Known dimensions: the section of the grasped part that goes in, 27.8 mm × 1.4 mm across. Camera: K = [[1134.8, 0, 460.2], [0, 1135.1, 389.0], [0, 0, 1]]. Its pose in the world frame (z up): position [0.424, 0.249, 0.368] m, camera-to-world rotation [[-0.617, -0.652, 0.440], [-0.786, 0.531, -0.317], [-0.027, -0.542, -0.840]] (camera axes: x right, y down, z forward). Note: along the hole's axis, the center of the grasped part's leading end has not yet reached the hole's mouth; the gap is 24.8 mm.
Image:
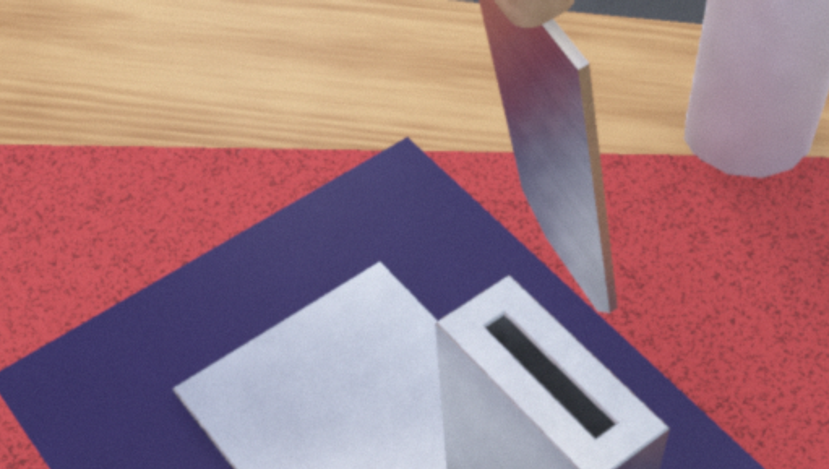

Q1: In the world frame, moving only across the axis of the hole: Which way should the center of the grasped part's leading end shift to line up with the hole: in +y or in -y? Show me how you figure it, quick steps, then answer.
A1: Move right ≈ -2.8 mm, along [-0.70, -0.71, 0.00]
Move away from the camera ≈ -3.7 mm, along [0.71, -0.70, 0.00]
y: -2.8 × -0.71 + -3.7 × -0.7 = 4.6 mm
=> +y
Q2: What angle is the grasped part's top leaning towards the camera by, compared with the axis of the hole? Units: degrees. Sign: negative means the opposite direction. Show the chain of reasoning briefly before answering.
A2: Tip at [572, 272]
50 mm back along its center line: [536, 69]
If it were straight, that would be at [594, 27]
The difference has a component of 38.9 px towards the camera
At about 5.34 px/mm, that's 38.9 / 5.34 = 7.3 mm
Its top leans asin(7.3 / 50) = 8° that way, so its tip points away from the camera
=> 8
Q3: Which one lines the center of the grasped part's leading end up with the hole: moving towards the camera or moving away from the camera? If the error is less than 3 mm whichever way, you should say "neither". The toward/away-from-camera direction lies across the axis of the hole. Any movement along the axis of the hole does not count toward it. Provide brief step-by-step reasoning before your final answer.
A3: Tip at [572, 272], hole at [548, 372]
Gap along the axis ≈ 24.8 mm
Pushed straight in, it lands at [565, 357]
Its miss has a component of 16.7 px away from the camera
Scale that way ≈ 4.53 px/mm
Offset = 16.7 / 4.53 = 3.7 mm
=> towards
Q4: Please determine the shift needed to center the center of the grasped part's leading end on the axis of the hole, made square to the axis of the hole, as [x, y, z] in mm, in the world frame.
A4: [-0.6, 4.6, 0.0]
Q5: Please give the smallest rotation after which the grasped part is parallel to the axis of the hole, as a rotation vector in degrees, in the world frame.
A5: [12, 0, 0]
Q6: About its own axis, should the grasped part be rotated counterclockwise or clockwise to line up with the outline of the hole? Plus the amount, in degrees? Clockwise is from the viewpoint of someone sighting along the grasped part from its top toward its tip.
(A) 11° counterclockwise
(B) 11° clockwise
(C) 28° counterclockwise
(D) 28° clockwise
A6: A
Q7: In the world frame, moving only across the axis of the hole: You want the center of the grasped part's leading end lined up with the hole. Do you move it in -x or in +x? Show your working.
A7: Move right ≈ -2.8 mm, along [-0.70, -0.71, 0.00]
Move away from the camera ≈ -3.7 mm, along [0.71, -0.70, 0.00]
x: -2.8 × -0.7 + -3.7 × 0.71 = -0.7 mm
=> -x
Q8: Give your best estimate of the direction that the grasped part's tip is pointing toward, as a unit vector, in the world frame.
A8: [0.01, -0.20, -0.98]
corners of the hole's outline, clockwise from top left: [484, 325], [504, 313], [615, 422], [595, 437]
